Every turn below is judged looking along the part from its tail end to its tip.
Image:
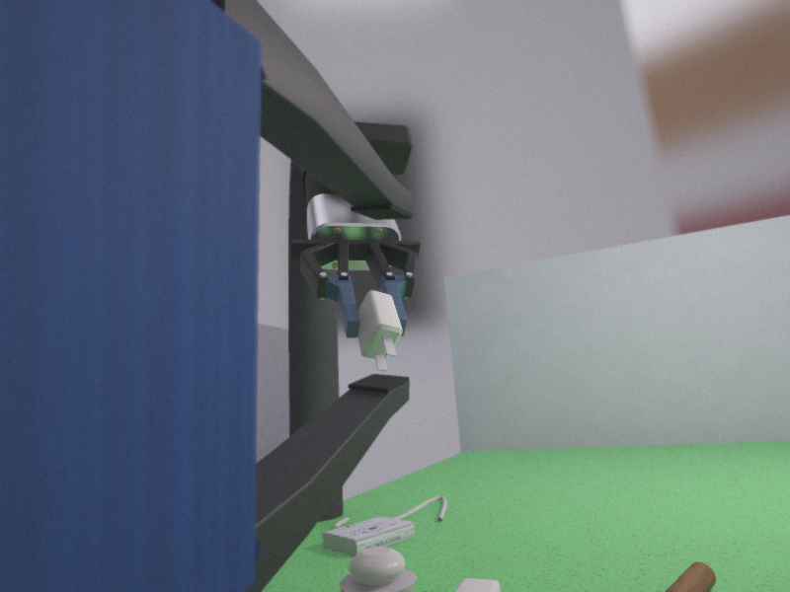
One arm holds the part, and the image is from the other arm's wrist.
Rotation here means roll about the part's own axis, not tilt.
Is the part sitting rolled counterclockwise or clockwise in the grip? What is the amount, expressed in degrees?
18° counterclockwise
